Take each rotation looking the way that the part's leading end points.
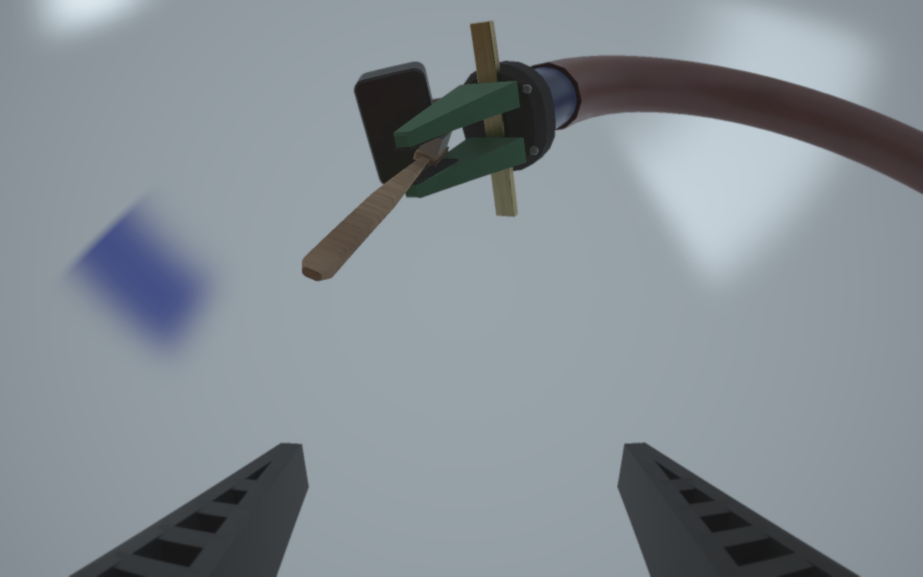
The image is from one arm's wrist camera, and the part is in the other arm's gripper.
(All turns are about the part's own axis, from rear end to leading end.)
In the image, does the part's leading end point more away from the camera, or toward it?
toward
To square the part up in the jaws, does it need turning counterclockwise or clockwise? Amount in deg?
clockwise, 27°
